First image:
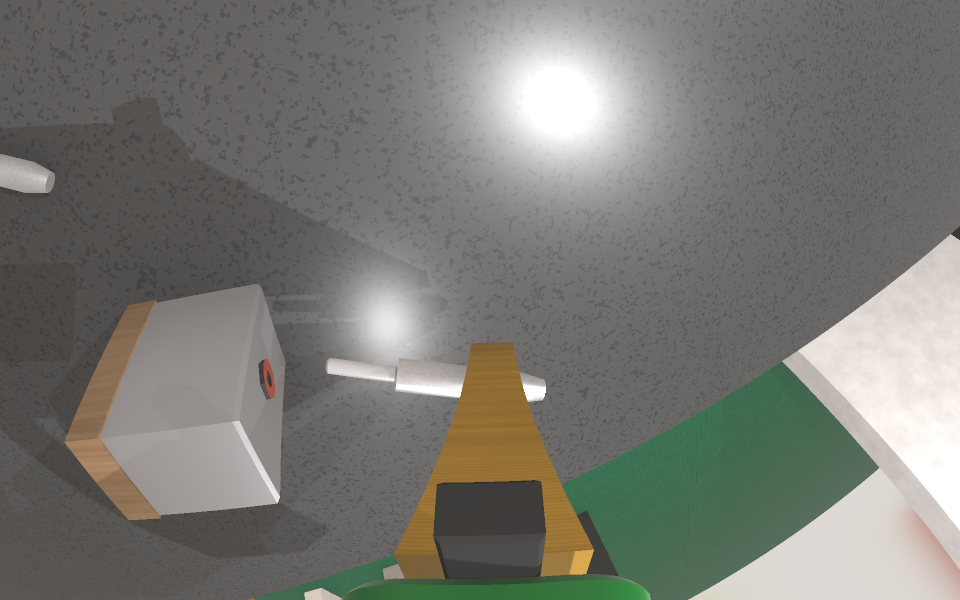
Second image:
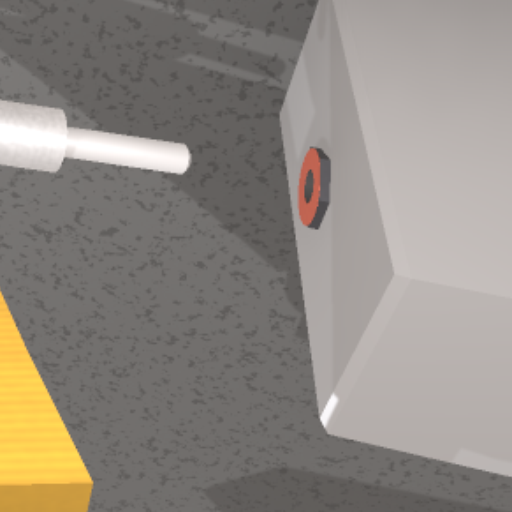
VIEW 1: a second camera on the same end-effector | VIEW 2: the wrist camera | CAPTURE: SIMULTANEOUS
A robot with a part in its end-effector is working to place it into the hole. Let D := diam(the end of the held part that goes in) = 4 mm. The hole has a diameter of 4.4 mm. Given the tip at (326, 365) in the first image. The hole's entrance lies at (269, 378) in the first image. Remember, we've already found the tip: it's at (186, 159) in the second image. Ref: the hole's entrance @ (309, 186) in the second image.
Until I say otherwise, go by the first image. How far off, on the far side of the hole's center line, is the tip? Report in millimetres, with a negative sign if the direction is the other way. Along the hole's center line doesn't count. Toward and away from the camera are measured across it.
0.7
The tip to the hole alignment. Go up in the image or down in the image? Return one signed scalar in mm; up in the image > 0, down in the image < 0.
-0.9
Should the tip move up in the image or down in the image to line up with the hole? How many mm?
0.9 mm down
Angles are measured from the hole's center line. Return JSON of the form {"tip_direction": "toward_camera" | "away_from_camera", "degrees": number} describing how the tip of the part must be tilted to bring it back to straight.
{"tip_direction": "toward_camera", "degrees": 3}
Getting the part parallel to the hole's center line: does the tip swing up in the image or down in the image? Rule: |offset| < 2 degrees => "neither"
down
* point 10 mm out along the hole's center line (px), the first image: (306, 372)
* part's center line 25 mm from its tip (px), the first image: (425, 377)
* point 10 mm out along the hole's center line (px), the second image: (228, 171)
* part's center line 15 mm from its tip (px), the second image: (78, 143)
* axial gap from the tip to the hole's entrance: 15.2 mm
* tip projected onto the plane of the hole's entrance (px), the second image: (307, 181)
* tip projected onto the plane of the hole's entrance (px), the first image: (269, 374)
